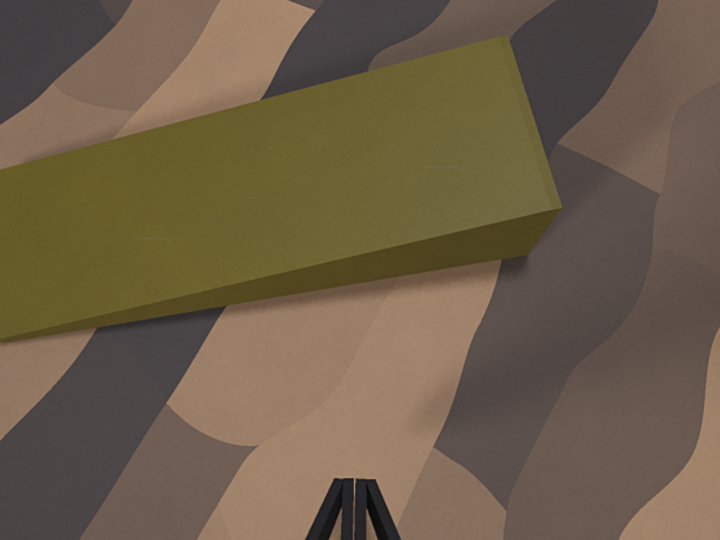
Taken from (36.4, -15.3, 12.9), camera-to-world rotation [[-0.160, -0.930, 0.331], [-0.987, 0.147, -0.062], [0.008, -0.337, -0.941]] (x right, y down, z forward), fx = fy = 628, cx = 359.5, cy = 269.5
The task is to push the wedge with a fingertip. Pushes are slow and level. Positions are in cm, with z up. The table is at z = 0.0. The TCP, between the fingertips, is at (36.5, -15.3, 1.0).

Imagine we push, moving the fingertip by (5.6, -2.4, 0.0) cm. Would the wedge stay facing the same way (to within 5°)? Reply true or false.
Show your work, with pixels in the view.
The push goes from (354, 489) to (424, 190).
In the view, it goes mostly up.
The center of mass is at (324, 187).
The push's line passes right of the center of mass.
Pushing up, right of the center of mass, turns it counterclockwise.
Answer: false
